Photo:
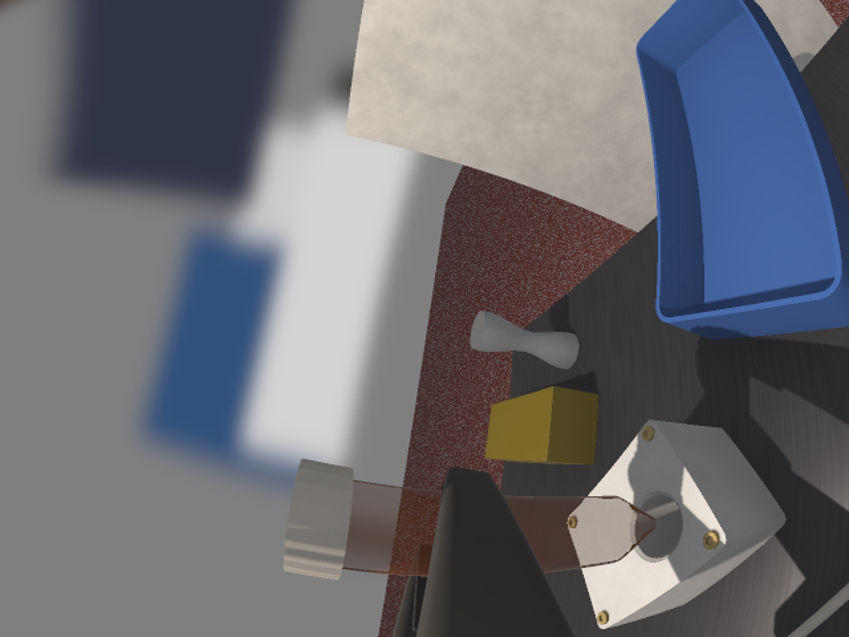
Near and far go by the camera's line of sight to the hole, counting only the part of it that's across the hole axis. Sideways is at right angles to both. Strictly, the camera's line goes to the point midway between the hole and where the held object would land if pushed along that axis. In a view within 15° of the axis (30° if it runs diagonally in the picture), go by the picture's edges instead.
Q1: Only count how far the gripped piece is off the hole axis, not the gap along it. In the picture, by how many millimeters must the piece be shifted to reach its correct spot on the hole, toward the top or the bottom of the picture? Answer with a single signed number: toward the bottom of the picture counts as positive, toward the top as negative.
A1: +1.5 mm
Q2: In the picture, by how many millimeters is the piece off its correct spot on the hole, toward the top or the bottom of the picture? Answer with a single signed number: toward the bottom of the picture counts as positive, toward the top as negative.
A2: -1.5 mm
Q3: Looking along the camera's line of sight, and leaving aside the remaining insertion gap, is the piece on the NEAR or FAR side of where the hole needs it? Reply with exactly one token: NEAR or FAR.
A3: FAR
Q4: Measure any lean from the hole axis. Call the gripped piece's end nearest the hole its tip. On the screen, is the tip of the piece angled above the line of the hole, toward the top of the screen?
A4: Yes
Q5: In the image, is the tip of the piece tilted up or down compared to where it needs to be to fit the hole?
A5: up
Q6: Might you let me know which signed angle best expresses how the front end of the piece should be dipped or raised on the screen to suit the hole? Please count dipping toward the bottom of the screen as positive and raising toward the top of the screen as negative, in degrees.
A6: +1.5°
